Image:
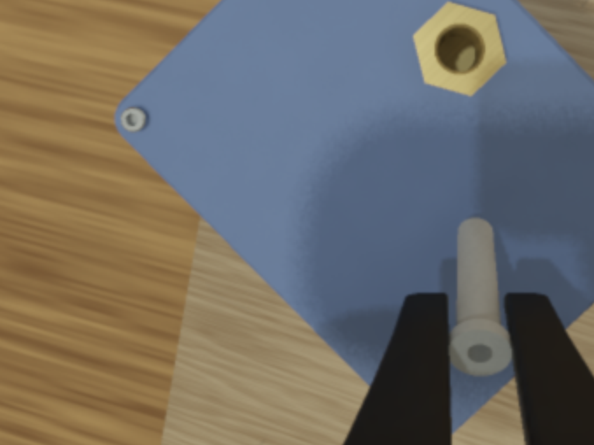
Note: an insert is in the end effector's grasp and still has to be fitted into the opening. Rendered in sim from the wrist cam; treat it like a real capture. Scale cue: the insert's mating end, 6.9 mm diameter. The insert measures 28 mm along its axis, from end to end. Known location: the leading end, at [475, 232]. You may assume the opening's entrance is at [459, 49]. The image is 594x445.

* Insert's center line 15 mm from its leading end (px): [477, 288]
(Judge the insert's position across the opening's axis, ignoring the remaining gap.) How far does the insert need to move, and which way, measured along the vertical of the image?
36 mm toward the top
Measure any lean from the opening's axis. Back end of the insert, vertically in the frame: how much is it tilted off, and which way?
21°, down
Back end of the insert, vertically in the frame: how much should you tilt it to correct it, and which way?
21°, up
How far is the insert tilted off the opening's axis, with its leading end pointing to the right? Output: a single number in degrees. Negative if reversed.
2
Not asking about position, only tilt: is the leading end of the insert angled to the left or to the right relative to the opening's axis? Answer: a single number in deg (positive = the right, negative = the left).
2
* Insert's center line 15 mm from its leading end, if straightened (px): [481, 260]
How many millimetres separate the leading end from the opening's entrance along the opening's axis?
Hard to tell from nearly end-on: roughly 0 to 10 mm. A side view would help.
